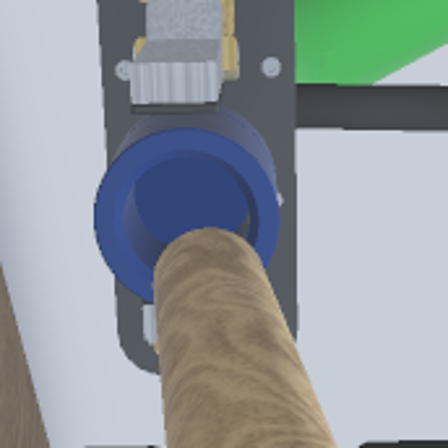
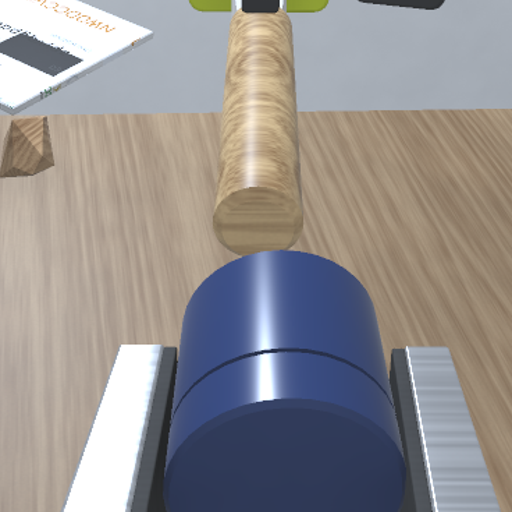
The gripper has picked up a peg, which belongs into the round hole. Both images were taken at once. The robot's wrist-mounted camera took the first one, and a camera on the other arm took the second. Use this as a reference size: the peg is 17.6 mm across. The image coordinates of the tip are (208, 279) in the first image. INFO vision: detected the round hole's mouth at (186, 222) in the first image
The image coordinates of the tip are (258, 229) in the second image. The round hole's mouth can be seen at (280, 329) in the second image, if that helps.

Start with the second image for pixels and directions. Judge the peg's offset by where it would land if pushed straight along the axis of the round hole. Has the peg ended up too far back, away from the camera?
No
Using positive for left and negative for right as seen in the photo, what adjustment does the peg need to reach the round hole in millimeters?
-3.5 mm
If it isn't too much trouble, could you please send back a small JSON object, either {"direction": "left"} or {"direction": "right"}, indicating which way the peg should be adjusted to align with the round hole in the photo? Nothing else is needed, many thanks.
{"direction": "right"}
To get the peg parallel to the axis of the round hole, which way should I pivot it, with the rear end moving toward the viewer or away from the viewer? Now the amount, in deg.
away, 6°
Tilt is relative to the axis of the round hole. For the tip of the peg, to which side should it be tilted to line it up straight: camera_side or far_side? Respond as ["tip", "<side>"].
["tip", "camera_side"]
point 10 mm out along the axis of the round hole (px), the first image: (183, 236)
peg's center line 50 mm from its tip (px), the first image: (235, 392)
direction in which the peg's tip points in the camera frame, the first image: [-0.10, -0.36, 0.93]
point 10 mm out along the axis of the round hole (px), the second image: (278, 292)
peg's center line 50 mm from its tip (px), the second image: (259, 97)
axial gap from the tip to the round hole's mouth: 23.6 mm
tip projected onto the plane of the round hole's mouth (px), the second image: (258, 308)
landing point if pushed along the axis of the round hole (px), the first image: (212, 242)
